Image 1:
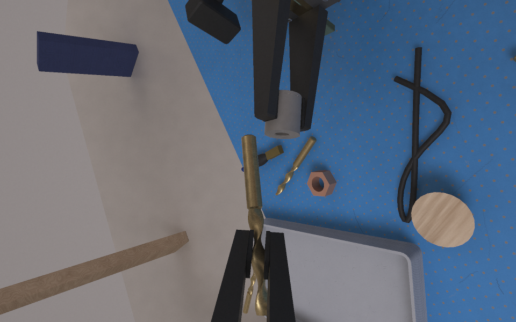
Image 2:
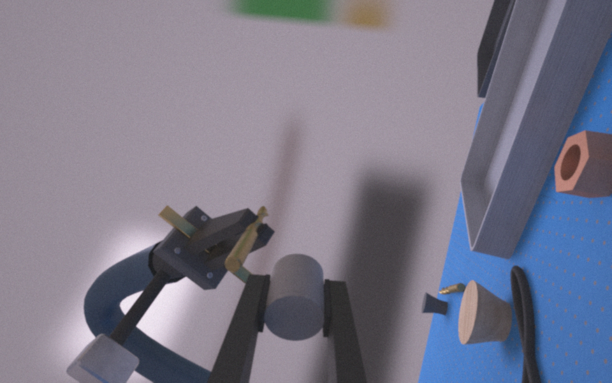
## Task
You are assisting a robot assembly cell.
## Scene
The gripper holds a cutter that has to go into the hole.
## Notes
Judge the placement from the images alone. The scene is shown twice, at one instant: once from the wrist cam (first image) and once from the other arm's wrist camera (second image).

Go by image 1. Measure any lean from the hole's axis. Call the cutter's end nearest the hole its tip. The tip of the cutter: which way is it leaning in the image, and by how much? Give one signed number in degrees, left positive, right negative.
9°

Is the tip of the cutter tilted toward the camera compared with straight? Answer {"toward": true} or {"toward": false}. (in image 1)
{"toward": false}

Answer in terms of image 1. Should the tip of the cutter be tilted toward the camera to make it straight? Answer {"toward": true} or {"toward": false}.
{"toward": true}

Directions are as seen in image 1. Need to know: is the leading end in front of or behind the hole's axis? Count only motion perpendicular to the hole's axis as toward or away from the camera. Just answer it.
In front

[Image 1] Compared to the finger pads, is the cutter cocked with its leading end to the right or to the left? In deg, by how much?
9° left
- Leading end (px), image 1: [248, 136]
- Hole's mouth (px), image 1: [282, 134]
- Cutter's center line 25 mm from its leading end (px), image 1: [252, 178]
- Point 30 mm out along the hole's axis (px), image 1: [279, 179]
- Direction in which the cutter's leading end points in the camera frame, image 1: [-0.09, -0.95, 0.29]
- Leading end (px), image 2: [232, 265]
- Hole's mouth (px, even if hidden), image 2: [297, 274]
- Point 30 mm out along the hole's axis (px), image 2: [300, 238]
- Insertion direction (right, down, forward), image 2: [-0.02, 0.43, -0.90]
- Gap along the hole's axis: 9.0 mm
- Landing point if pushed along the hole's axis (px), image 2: [228, 277]
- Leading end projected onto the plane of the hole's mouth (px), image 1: [249, 121]

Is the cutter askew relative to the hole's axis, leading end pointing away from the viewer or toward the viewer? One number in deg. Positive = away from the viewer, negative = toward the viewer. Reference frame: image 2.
-11

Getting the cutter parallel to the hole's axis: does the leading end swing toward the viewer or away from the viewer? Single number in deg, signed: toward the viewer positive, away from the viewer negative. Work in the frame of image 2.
-11
